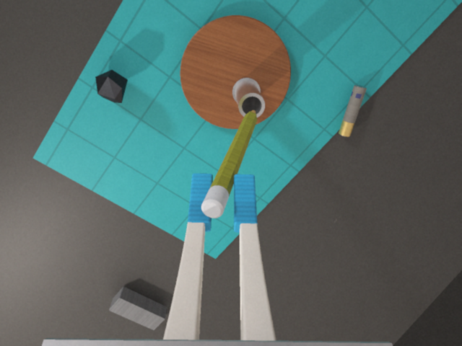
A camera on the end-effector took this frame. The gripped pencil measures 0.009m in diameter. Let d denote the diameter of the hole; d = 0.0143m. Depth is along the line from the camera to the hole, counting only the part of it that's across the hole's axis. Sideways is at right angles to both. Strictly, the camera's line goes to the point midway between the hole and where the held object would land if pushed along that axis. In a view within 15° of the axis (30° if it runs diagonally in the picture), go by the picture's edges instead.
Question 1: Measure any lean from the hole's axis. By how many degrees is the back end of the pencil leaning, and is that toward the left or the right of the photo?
14°, toward the left.
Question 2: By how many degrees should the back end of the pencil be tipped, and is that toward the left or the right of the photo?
14°, toward the right.
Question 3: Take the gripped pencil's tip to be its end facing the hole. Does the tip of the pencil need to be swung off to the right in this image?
No.
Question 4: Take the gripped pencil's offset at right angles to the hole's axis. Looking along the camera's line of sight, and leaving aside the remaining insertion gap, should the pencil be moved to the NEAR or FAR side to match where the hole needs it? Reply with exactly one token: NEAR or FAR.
NEAR
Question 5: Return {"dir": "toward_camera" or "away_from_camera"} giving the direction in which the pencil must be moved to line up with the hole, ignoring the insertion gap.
{"dir": "toward_camera"}
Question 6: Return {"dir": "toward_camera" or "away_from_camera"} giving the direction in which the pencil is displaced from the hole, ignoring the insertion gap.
{"dir": "away_from_camera"}
